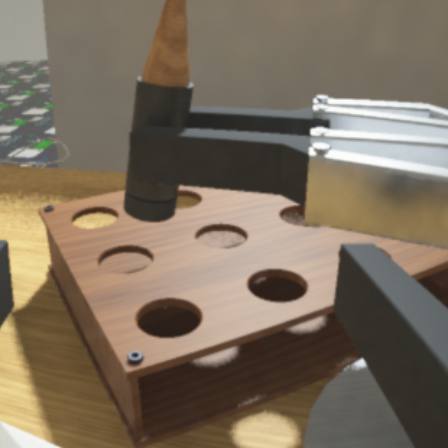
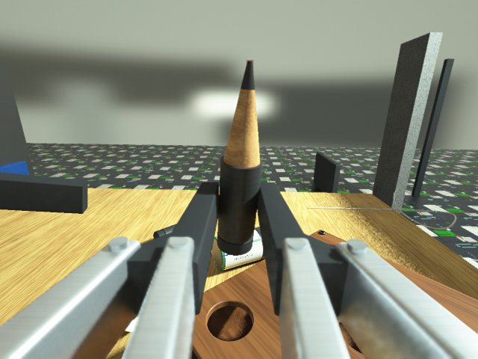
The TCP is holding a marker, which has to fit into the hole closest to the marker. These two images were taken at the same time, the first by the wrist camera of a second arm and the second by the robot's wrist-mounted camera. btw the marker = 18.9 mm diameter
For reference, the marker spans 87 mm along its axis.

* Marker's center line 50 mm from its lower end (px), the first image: x=166, y=74
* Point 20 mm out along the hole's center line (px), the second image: x=229, y=289

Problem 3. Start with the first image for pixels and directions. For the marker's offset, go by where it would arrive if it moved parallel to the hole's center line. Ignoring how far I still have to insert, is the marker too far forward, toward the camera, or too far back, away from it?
It's too far back.

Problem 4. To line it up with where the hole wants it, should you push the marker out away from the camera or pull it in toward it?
Pull in
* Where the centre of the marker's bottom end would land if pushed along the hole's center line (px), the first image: x=154, y=311

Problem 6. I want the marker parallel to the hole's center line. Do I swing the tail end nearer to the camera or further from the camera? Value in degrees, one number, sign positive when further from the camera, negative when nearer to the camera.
-1
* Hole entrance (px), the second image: x=229, y=318
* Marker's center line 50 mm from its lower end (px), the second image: x=242, y=155
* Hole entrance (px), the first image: x=168, y=317
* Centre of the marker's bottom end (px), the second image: x=234, y=244

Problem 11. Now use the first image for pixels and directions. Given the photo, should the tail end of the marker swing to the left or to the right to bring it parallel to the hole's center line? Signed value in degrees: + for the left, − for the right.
+9

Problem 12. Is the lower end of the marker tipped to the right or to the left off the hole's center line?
Left
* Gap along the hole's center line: 43.8 mm
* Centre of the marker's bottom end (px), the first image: x=149, y=212
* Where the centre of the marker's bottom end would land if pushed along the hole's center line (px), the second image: x=234, y=309

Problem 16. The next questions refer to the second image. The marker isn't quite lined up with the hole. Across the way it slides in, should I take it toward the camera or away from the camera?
toward

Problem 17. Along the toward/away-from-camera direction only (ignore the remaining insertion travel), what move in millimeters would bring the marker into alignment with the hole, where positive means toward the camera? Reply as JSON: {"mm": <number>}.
{"mm": 6.4}
